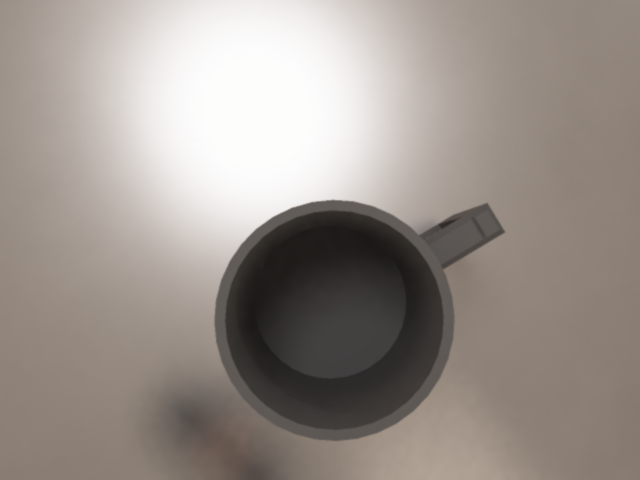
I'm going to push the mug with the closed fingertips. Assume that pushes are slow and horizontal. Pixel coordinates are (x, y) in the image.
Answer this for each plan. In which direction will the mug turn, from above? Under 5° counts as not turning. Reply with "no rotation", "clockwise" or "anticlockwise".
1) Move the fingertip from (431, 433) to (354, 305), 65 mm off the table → no rotation
